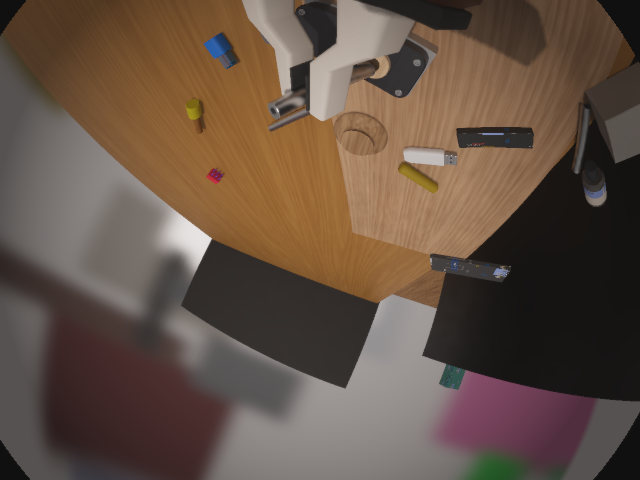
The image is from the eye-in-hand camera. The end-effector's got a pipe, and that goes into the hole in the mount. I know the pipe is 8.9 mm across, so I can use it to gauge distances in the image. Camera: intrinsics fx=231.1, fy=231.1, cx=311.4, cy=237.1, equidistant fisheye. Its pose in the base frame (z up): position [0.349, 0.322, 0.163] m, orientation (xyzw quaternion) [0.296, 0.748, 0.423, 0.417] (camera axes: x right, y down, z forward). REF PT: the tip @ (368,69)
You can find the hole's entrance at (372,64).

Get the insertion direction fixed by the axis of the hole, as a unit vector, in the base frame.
[-0.05, 0.12, -0.99]

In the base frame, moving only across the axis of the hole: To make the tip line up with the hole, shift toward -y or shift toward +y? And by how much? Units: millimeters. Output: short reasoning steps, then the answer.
Move to the right ≈ -0.9 mm, along [-0.52, 0.84, 0.13]
Move toward the bottom of the picture ≈ -0.2 mm, along [0.85, 0.52, 0.02]
y: -0.9 × 0.84 + -0.2 × 0.52 = -0.9 mm
=> -y, 0.9 mm

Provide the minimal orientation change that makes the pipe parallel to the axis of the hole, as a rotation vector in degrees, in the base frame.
[-17, -10, 0]

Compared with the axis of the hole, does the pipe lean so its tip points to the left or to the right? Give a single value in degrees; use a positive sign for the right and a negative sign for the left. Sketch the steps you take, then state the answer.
Tip at (368,69)
50 mm back along its center line: (298,98)
If it were straight, that would be at (329,112)
The difference has a component of 35.5 px to the left
At about 2.12 px/mm, that's 35.5 / 2.12 = 16.7 mm
Its rear end leans asin(16.7 / 50) = 20° that way, so its tip points to the right
=> 20

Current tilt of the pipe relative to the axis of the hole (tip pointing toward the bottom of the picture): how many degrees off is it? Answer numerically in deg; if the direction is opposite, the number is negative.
0

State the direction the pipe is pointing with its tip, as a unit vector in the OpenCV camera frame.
[0.75, -0.62, 0.23]

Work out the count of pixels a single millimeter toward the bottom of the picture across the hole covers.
1.4

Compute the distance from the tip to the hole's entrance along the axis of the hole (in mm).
7.7 mm

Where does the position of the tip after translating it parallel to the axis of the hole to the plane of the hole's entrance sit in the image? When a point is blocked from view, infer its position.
(373,64)
